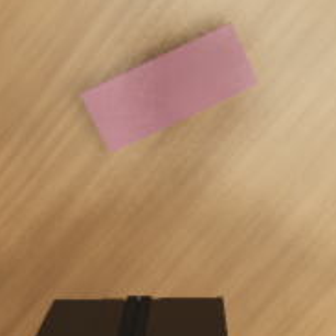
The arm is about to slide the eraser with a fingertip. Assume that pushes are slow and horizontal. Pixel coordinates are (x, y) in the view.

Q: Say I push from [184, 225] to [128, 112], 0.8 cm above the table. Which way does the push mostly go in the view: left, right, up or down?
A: up

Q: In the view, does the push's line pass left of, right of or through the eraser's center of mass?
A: Left of it

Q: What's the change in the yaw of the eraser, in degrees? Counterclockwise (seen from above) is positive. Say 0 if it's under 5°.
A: -27
